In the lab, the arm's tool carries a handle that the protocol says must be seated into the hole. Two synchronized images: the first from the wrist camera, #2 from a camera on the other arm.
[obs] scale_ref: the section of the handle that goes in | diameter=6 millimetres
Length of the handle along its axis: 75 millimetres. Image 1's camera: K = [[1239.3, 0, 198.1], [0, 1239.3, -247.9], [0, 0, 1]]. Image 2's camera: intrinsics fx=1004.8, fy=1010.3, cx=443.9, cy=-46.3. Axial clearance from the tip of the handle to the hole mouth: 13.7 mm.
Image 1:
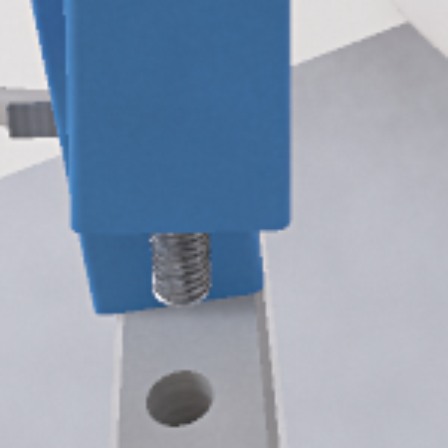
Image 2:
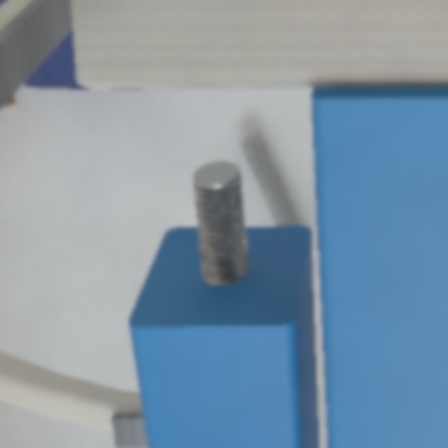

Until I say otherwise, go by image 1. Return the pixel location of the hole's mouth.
(180, 398)
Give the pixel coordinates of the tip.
(181, 287)
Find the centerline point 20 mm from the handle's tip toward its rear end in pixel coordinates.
(179, 116)
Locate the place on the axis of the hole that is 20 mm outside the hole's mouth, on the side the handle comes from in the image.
(147, 240)
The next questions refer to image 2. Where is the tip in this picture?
(216, 172)
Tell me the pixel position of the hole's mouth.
(206, 71)
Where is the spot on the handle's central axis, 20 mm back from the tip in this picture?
(229, 307)
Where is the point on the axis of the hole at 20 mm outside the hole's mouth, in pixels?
(214, 229)
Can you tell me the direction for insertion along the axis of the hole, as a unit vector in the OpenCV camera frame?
[0.00, -0.98, -0.19]
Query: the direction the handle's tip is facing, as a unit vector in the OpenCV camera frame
[0.00, -0.94, -0.34]
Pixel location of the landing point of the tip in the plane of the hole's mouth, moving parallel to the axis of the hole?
(211, 65)
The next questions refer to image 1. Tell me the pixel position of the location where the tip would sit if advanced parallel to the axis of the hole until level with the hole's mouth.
(202, 394)
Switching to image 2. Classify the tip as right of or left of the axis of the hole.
Right
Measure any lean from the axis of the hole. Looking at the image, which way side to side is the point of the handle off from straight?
Left
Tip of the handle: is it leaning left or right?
Left.
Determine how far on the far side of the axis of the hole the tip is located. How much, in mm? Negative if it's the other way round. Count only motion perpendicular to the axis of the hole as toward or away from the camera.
2.3
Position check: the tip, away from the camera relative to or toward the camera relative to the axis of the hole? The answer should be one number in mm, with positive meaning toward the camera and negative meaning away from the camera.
-2.3
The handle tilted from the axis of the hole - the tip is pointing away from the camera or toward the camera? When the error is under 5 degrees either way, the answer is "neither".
Toward
